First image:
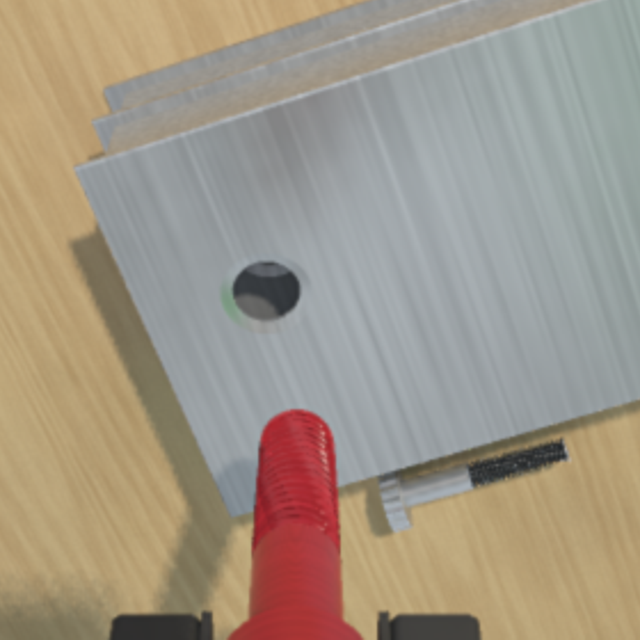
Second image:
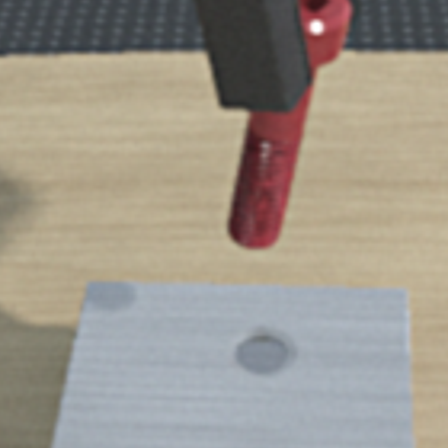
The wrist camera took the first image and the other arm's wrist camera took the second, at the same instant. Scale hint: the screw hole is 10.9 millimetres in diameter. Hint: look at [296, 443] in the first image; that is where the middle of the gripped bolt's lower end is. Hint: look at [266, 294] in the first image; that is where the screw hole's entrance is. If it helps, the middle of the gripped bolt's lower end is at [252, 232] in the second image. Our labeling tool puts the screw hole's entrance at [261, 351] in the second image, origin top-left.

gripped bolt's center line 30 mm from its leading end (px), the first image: [296, 593]
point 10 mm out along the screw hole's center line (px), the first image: [264, 332]
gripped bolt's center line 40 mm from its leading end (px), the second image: [290, 54]
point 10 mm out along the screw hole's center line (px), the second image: [260, 316]
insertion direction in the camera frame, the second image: [0.05, 0.70, 0.71]
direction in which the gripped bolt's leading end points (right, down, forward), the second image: [-0.12, 0.64, 0.75]
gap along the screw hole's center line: 35.4 mm
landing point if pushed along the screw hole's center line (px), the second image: [256, 368]
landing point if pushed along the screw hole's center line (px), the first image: [296, 289]
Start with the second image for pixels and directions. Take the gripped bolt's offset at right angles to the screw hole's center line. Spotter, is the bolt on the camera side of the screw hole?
Yes
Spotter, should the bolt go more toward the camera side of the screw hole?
No
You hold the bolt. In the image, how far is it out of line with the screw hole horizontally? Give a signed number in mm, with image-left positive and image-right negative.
+1.1 mm
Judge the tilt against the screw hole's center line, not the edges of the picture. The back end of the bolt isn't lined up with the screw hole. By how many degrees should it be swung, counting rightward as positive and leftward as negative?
-9.9°
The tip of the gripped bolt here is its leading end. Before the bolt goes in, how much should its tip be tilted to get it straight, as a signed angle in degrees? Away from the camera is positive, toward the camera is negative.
-4.1°
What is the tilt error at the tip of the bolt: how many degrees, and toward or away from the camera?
4.1° away from the camera
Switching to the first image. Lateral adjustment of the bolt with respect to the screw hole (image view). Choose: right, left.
Left
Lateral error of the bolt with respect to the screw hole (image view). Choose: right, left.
Right
